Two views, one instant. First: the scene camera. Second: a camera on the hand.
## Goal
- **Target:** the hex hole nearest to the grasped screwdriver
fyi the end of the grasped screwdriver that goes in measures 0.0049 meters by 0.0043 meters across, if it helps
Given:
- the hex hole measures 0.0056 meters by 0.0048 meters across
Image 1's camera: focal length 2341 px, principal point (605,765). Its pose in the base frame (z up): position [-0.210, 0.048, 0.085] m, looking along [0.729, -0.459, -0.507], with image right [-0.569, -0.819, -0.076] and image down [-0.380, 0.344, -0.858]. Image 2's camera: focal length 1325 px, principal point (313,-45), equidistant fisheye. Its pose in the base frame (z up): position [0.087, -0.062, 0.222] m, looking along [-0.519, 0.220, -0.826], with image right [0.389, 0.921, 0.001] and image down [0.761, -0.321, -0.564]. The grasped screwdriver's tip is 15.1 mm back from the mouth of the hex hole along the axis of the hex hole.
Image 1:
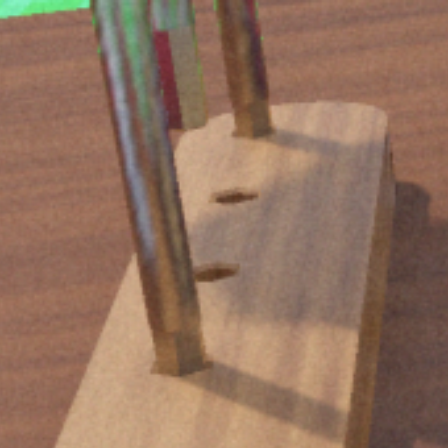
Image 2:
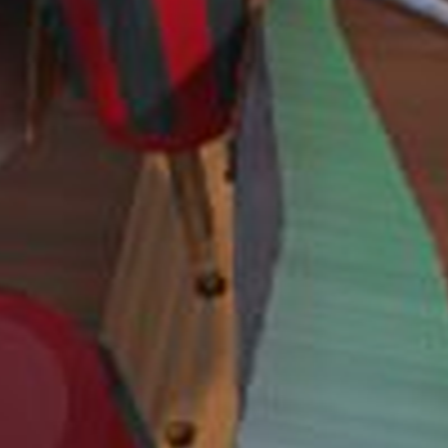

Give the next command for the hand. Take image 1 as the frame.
It's lined up and straight, so push it straight in.
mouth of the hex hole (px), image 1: (211,271)
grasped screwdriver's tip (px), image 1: (187,126)
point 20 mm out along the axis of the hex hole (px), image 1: (178,76)
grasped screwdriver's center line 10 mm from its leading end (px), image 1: (170,24)
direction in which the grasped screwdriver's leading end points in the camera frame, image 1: [0.07, 0.86, 0.51]
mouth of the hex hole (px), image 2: (210,283)
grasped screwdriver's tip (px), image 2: (204,251)
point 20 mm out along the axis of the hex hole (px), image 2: (202,240)
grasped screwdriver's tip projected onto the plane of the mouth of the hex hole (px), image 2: (210,284)
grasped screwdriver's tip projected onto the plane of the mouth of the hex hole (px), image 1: (211,271)
